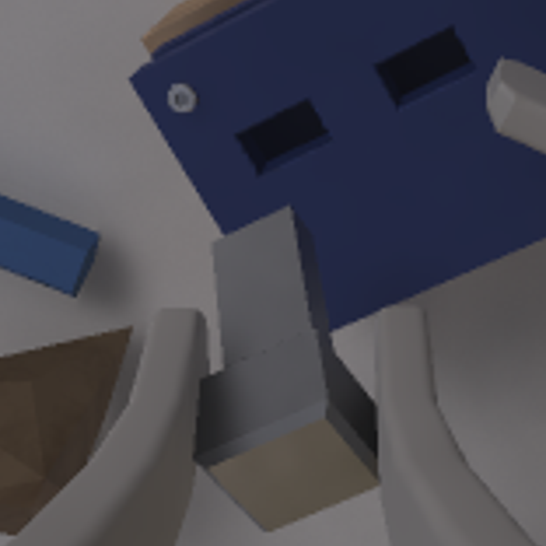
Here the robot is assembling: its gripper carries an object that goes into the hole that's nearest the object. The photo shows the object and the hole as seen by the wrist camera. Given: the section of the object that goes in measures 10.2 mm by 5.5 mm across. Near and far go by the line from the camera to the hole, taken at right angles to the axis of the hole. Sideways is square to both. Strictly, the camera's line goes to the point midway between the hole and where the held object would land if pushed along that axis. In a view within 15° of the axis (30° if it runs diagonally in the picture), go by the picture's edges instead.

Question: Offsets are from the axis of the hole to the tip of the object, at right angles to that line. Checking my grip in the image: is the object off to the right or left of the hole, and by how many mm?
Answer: Right, 3 mm
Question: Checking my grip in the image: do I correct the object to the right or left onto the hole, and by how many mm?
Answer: Left, 3 mm
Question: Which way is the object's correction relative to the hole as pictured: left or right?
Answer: Left
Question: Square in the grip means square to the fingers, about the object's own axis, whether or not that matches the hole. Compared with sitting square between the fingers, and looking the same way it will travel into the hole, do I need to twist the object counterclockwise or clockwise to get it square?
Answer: clockwise
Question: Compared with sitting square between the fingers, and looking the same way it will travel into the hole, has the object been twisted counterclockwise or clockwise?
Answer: counterclockwise
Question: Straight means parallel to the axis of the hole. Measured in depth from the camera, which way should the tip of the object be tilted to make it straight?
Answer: Away from the camera
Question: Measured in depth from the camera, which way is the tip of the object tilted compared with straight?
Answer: Toward the camera
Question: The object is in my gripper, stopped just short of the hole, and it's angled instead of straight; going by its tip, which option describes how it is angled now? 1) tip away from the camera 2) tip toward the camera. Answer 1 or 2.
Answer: 2
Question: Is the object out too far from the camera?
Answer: Yes
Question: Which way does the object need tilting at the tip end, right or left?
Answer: Right
